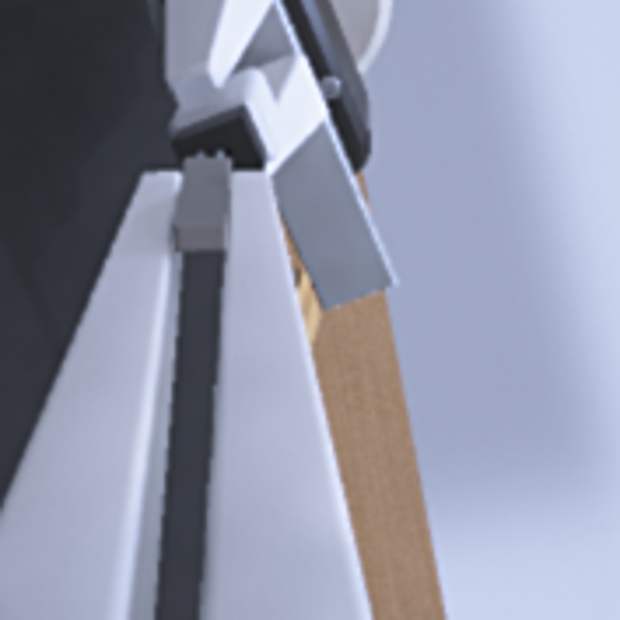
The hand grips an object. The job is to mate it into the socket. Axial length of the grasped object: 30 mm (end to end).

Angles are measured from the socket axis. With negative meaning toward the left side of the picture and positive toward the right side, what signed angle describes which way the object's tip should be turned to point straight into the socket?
+4°

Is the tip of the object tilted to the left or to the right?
The tip is tilted to the left.

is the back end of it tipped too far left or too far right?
right

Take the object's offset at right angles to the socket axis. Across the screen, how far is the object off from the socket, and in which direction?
1.2 mm to the left

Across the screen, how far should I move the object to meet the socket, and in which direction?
1.2 mm to the right

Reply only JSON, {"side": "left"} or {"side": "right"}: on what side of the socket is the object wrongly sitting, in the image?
{"side": "left"}

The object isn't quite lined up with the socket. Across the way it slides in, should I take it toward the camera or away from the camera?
away
